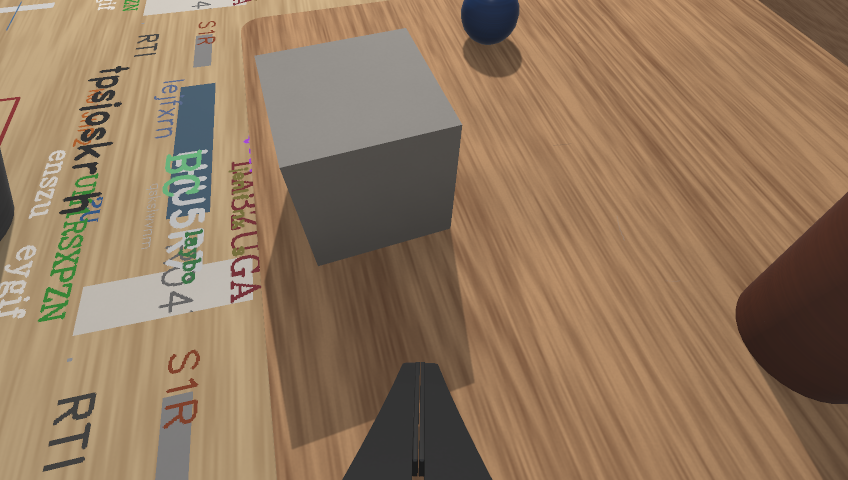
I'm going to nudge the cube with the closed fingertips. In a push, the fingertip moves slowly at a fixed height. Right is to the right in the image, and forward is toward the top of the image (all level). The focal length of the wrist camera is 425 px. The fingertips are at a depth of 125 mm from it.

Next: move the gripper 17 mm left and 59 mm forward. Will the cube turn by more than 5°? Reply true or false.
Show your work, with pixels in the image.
The push goes from (420, 368) to (374, 208).
In the image, it goes mostly up.
The center of mass is at (361, 149). Projected to the push's height, it's at (364, 175).
The push's line passes through the center of mass.
Pushing up, through the center of mass, slides it with almost no turn.
Answer: false
